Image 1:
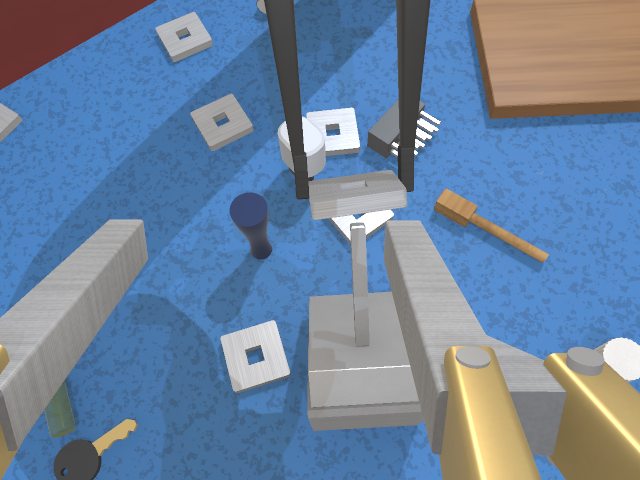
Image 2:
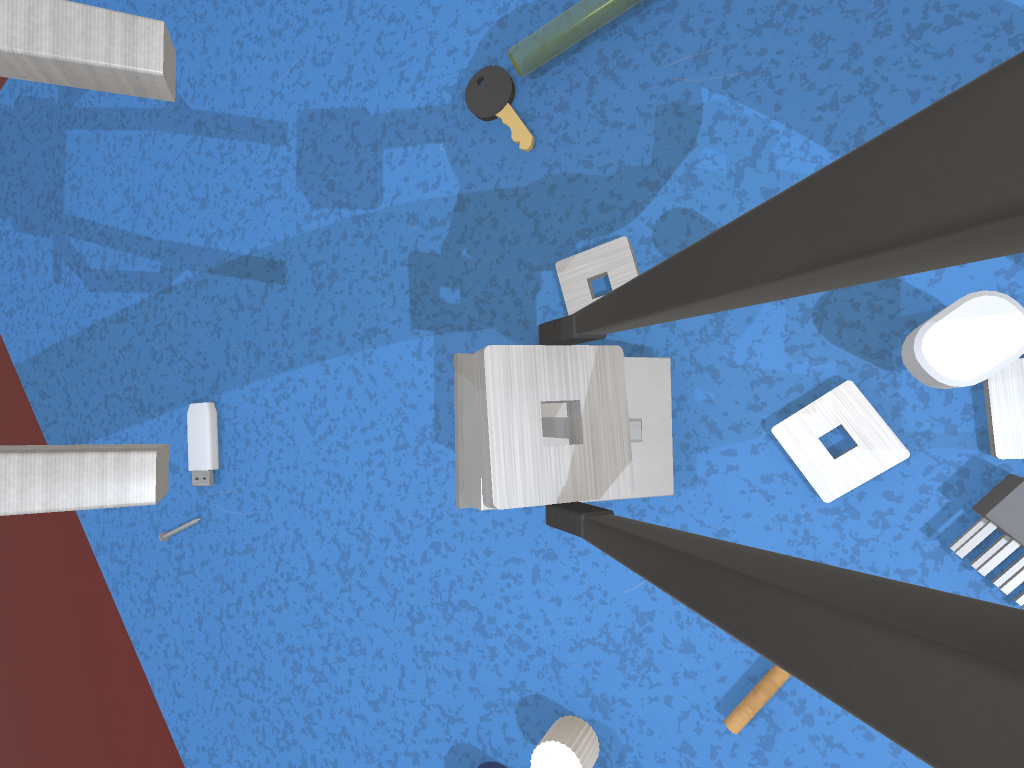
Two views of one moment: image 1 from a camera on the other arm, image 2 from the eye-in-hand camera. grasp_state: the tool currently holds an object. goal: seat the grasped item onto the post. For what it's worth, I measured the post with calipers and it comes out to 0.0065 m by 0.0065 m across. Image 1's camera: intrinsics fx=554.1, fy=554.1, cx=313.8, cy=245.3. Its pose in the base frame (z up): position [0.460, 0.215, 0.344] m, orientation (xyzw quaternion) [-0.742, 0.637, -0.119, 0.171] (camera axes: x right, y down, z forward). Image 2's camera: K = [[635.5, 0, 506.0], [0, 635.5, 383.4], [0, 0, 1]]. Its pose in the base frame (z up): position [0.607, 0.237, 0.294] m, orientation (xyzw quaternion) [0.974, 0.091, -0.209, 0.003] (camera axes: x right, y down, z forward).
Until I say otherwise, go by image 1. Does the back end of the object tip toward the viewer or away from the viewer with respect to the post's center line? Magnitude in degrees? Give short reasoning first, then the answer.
If it were straight, the object would be seen about 75° from end-on
It's seen about 74° from end-on
Its back end leans 75 - 74 = 1° toward the viewer, so its leading end points away from the viewer
Answer: 1° toward

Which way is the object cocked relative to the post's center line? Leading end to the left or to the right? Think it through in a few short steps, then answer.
Leading end at (355, 201)
10 mm back along its center line: (352, 175)
If it were straight, that would be at (354, 175)
The difference has a component of 2.0 px to the left
At about 2.73 px/mm, that's 2.0 / 2.73 = 0.7 mm
Its back end leans asin(0.7 / 10) = 4° that way, so its leading end points to the right
Answer: Right

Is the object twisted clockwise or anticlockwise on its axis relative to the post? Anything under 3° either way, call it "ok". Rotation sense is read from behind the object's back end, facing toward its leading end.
ok

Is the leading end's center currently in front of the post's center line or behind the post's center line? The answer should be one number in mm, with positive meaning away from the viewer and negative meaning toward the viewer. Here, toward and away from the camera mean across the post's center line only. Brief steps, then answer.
Image 1: leading end at (355, 201), post at (357, 224)
Image 2: leading end at (548, 424), post at (633, 430)
Let g be the gap along the axis, d the offset away from image 1's camera, and s the offset to the right in image 1
s ≈ -0.4 mm
In image 1 it looks 8.5 mm out along the axis: 0.96 g + 0.29 d = 8.5
In image 2 it looks -18.5 mm out along the axis: 0.56 g + 0.83 d = -18.5
Solving: g = 19.6 mm, d = -35.5 mm
Answer: -35.5
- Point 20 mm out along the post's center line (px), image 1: (355, 180)
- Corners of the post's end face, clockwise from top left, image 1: (351, 223), (362, 222), (363, 225), (352, 226)
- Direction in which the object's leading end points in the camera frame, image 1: [0.14, 0.93, 0.33]
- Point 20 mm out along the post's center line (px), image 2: (680, 432)
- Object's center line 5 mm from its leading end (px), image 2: (559, 423)
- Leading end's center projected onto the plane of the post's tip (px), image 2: (513, 423)
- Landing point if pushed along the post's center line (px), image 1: (357, 251)

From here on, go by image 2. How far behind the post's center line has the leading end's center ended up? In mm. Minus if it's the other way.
-35.8

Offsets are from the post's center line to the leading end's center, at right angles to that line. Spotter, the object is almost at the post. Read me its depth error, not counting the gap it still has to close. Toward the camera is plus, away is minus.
+35.8 mm
